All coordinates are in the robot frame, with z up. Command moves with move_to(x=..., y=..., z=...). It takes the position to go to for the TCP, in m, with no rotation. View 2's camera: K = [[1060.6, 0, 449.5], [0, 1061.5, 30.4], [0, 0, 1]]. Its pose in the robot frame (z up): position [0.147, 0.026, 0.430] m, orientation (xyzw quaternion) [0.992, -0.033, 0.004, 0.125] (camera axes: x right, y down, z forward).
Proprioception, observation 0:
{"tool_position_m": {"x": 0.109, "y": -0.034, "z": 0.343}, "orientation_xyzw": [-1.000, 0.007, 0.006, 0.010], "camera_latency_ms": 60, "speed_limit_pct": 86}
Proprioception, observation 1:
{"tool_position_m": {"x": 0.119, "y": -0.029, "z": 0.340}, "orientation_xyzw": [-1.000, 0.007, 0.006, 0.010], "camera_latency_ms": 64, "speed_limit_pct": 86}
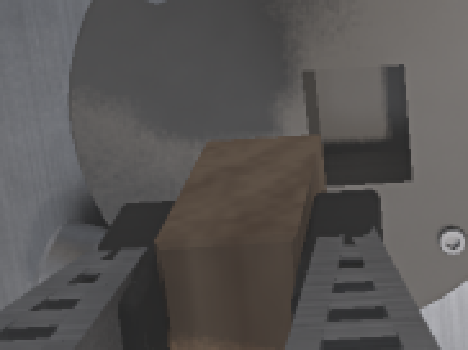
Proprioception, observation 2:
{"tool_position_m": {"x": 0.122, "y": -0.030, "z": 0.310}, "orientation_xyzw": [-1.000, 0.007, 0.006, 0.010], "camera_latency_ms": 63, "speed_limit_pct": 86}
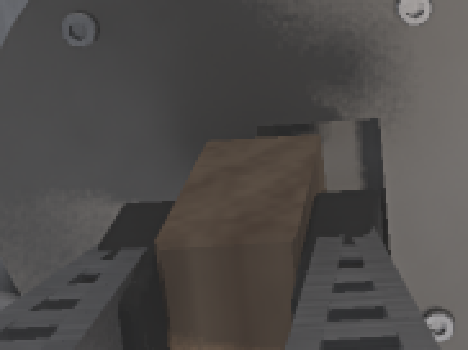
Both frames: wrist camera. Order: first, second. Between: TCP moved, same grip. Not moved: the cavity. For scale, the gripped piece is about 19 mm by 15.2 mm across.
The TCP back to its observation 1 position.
move_to(x=0.119, y=-0.029, z=0.340)
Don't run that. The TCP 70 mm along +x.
move_to(x=0.192, y=-0.030, z=0.310)
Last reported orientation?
[-1.000, 0.007, 0.006, 0.010]
